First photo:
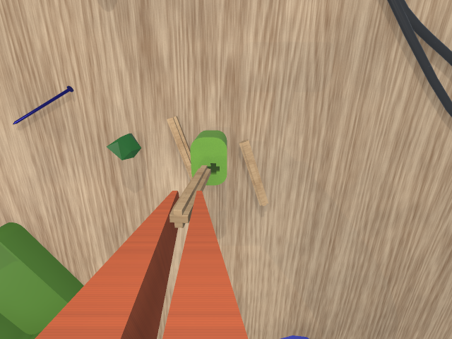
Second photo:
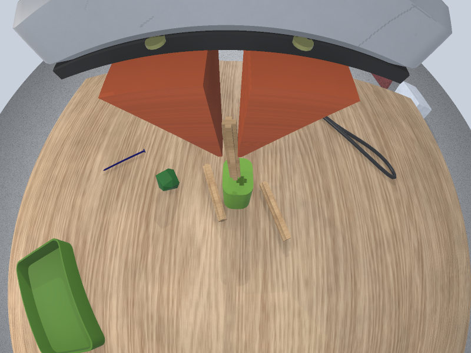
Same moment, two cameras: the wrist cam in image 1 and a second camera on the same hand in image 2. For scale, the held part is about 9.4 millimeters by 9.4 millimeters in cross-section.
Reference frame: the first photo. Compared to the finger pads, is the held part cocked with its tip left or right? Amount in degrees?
right, 5°
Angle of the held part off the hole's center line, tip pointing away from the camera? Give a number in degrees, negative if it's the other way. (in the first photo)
-1
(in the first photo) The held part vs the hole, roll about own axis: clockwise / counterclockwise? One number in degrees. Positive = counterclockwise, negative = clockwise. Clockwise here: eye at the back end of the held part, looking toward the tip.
0
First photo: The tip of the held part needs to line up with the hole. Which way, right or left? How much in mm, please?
right, 6.3 mm
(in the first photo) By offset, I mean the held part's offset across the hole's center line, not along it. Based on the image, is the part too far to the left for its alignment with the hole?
Yes
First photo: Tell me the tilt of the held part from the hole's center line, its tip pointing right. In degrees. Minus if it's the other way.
+5
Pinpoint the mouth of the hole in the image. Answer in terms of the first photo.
(213, 168)
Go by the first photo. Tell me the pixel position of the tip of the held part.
(204, 170)
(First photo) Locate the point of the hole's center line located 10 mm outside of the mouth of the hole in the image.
(212, 172)
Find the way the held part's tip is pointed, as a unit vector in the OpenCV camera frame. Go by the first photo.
[0.08, -0.31, 0.95]
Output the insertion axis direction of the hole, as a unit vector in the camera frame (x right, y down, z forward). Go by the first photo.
[0.00, -0.31, 0.95]
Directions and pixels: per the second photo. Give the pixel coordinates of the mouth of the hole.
(241, 180)
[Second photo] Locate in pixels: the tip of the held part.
(235, 175)
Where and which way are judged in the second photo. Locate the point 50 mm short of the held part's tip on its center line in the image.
(231, 141)
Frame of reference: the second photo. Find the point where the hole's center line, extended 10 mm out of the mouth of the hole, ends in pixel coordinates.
(242, 175)
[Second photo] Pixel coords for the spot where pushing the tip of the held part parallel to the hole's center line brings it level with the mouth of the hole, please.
(235, 179)
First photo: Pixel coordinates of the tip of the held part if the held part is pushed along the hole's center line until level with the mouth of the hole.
(205, 167)
